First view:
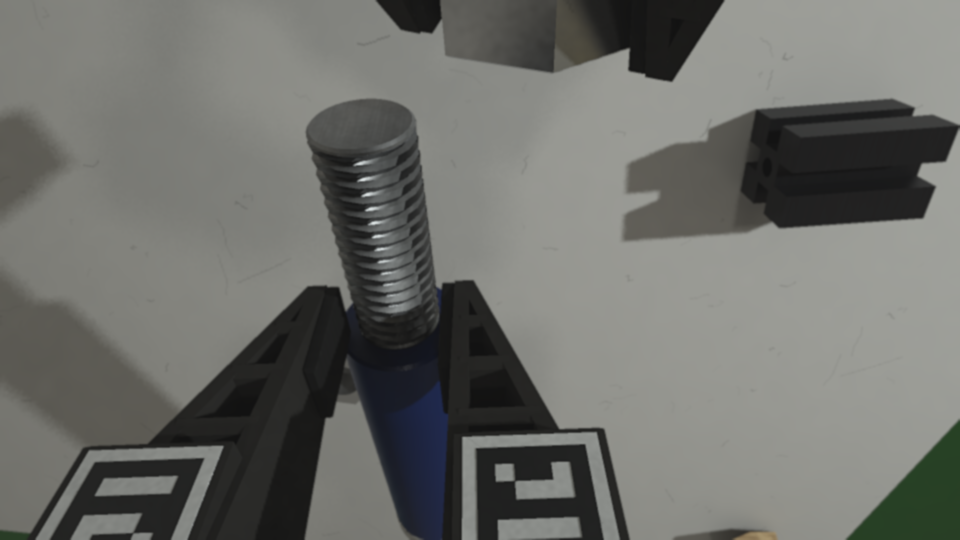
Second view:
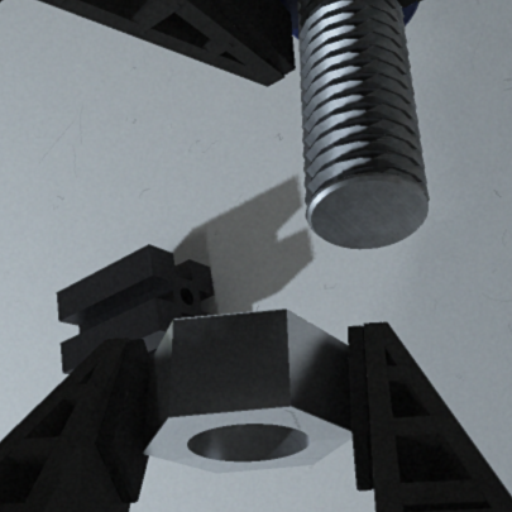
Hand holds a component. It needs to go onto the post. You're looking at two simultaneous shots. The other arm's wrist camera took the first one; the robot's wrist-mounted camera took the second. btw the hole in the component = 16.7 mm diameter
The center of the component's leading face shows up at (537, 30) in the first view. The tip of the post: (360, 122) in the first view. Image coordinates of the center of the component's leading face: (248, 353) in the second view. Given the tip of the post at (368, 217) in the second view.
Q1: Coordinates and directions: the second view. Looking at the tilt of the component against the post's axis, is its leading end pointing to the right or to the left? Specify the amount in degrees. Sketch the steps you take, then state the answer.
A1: Leading end at (248, 353)
10 mm back along its center line: (249, 419)
If it were straight, that would be at (248, 419)
The difference has a component of 1.2 px to the right
At about 7.24 px/mm, that's 1.2 / 7.24 = 0.2 mm
Its tail end leans asin(0.2 / 10) = 1° that way, so its leading end points to the left
Answer: Left, 1°

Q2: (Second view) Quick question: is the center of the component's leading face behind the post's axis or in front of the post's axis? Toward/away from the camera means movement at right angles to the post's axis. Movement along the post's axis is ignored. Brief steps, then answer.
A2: The second view: leading end at (248, 353), post at (368, 217)
The first view: leading end at (537, 30), post at (360, 122)
Let g be the gap along the axis, d the offset away from the second view's camera, and s the offset to the right in the second view
s ≈ -16.9 mm
In the second view it looks 17.8 mm out along the axis: 0.81 g + 0.58 d + 0.07 s = 17.8
In the first view it looks 26.2 mm across the axis (right is positive): 0.73 d - 0.68 s = 26.2
Solving: g = 9.0 mm, d = 20.1 mm
Answer: Behind
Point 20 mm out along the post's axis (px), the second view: (381, 362)
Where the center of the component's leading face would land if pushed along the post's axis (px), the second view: (248, 299)
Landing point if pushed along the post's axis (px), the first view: (534, 92)
